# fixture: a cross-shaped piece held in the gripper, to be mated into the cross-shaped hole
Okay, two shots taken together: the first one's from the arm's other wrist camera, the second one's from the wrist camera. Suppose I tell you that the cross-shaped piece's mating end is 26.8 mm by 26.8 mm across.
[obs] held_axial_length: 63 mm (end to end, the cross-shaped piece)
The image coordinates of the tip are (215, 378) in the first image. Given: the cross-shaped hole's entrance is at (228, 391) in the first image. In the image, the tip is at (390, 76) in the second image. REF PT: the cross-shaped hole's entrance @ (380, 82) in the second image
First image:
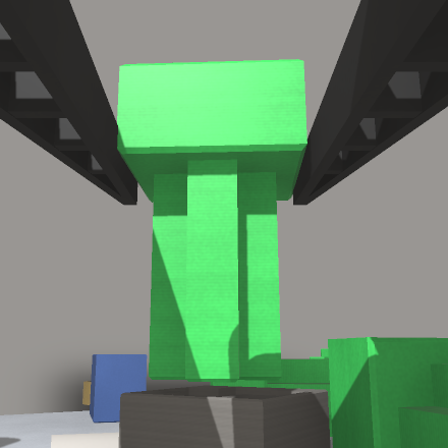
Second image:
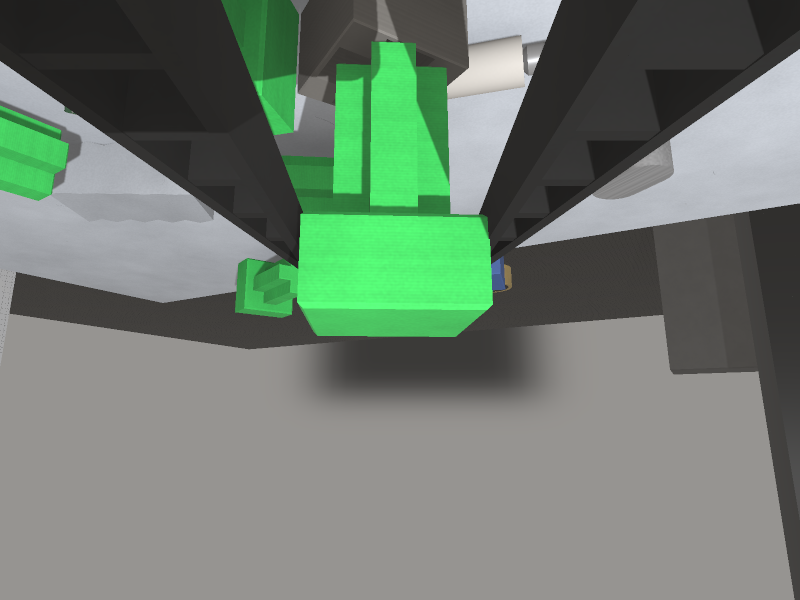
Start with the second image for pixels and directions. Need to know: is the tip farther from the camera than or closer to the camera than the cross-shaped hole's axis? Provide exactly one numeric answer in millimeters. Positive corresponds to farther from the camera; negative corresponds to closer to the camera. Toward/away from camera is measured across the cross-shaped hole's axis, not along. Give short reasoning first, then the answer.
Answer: The second image: tip at (390, 76), cross-shaped hole at (380, 82)
The first image: tip at (215, 378), cross-shaped hole at (228, 391)
Let g be the gap along the axis, d the offset away from the second image's camera, and s the offset to the right in the second image
s ≈ 2.8 mm
In the second image it looks -1.4 mm out along the axis: 0.82 g + 0.57 d - 0.01 s = -1.4
In the first image it looks 2.4 mm out along the axis: 1.0 g + 0.06 d = 2.4
Solving: g = 2.8 mm, d = -6.4 mm
Final answer: -6.4
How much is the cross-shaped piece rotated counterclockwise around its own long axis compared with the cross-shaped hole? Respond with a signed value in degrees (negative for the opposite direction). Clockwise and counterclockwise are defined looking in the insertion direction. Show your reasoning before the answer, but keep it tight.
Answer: Across its tip, its midline runs from (340, 74) to (440, 78)
Matched to the cross-shaped hole, that would run from (345, 59) to (431, 92)
So it's rolled about 28° counterclockwise
Final answer: 28
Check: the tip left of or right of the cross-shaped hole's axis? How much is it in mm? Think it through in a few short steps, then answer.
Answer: Tip at (390, 76), cross-shaped hole at (380, 82)
Gap along the axis ≈ 2.9 mm
Pushed straight in, it lands at (390, 66)
Its miss has a component of 10.7 px right
Scale that way ≈ 3.85 px/mm
Offset = 10.7 / 3.85 = 2.8 mm
Final answer: 2.8 mm right
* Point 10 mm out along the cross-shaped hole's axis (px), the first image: (228, 344)
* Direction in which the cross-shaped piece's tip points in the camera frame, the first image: [0.00, 0.97, -0.23]
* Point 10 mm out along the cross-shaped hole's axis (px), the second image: (379, 116)
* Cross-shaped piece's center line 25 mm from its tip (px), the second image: (390, 167)
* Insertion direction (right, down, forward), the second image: [0.00, -0.97, 0.23]
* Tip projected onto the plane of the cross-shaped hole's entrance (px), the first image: (215, 393)
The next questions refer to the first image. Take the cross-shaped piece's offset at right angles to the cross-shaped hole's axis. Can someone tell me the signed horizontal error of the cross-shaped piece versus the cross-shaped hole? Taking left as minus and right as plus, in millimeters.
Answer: -2.8 mm
